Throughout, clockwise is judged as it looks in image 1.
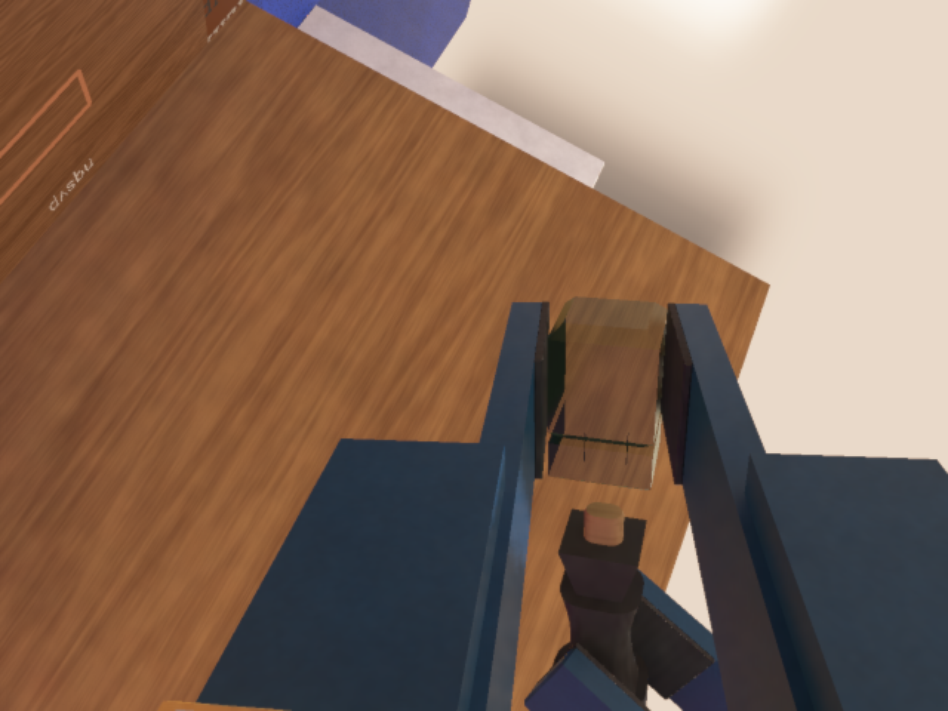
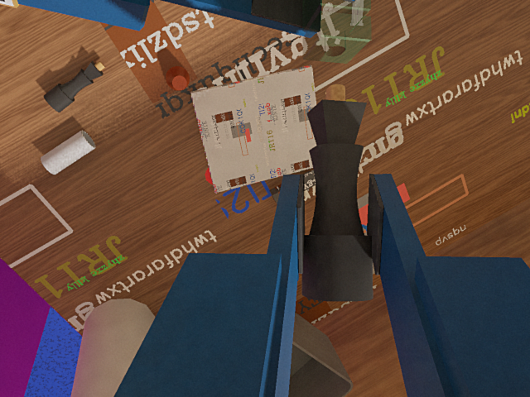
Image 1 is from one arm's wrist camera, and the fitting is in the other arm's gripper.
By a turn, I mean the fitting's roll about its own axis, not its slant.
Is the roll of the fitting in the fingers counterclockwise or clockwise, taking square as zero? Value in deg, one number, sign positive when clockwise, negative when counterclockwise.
-18.5
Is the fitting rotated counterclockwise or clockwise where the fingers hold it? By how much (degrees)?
counterclockwise, 18.5°
